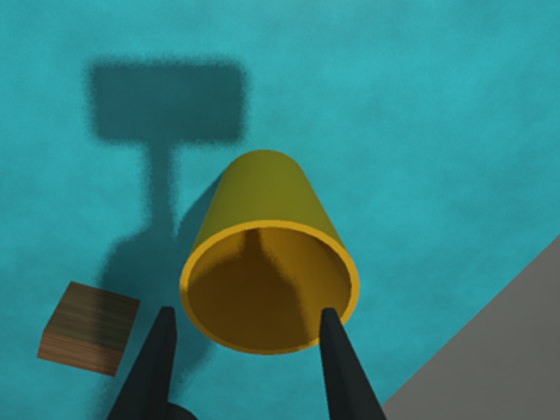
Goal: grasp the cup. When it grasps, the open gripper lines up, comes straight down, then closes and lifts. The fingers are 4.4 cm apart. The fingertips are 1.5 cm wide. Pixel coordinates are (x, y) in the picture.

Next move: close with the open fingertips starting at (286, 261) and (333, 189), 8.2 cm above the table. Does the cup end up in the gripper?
Yes.
